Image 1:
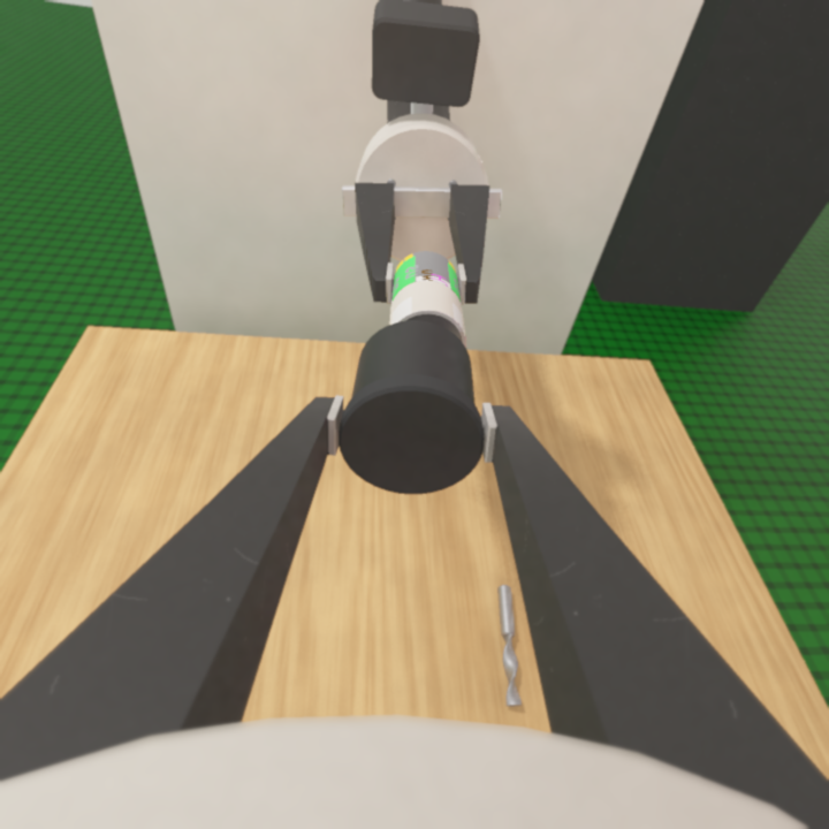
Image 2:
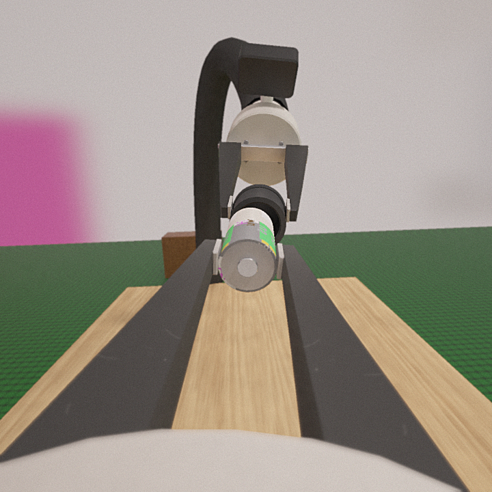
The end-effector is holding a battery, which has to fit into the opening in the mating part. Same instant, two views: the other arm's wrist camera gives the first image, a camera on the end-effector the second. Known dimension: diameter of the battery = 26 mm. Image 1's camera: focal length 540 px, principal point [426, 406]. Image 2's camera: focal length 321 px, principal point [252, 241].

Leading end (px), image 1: [427, 345]
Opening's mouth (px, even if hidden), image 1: [414, 370]
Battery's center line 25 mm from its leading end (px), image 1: [426, 310]
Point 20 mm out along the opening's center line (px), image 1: [416, 337]
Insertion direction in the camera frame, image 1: [-0.01, 0.62, -0.78]
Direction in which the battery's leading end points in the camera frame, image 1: [0.01, 0.61, -0.80]
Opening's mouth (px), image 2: [257, 225]
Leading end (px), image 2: [250, 229]
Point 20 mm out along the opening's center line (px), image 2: [256, 235]
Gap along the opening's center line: 12.7 mm
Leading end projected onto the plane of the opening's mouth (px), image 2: [251, 222]
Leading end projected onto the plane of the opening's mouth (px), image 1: [426, 367]
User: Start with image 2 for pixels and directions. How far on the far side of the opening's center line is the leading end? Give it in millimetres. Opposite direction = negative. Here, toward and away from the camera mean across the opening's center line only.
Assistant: -1.0
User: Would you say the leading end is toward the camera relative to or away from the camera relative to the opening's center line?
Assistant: Toward
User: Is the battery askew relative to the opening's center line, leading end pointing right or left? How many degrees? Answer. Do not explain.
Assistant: 1° left
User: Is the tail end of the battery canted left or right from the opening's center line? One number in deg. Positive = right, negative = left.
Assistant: 1
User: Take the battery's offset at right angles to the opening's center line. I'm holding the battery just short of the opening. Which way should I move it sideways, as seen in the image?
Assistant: Right.
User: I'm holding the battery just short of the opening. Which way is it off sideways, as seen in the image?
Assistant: Left.
